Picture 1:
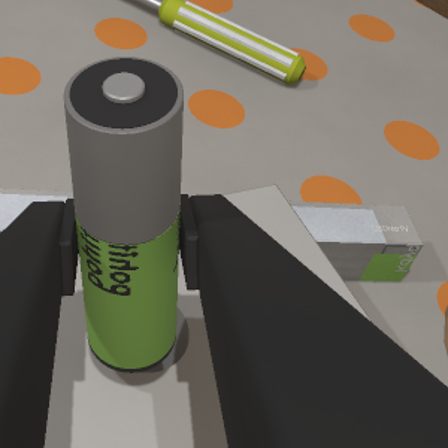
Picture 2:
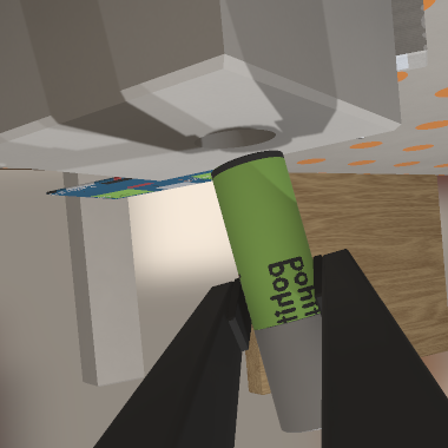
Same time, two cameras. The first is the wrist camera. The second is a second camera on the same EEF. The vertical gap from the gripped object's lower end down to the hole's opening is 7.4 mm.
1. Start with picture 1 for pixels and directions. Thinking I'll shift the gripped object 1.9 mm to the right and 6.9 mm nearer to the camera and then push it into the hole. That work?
Not yet. That move goes the wrong way. Tilt the gripped object's rear end 10° to the right and 3° further from the camera, pivoting on its tip. Move the gripped object 1.9 mm to the right and 6.9 mm further from the camera. Then guide it straight in.
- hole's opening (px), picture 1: [142, 328]
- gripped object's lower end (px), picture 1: [132, 333]
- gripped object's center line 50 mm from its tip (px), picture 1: [126, 161]
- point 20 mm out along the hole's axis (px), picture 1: [159, 272]
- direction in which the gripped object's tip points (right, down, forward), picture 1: [0.00, 0.77, 0.64]
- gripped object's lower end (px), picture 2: [246, 162]
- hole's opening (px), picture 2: [234, 139]
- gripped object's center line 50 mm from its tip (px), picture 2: [301, 360]
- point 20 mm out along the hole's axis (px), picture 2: [241, 217]
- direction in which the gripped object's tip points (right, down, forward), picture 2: [-0.26, -0.96, 0.04]
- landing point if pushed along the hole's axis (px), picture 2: [243, 132]
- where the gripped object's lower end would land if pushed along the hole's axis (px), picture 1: [126, 353]
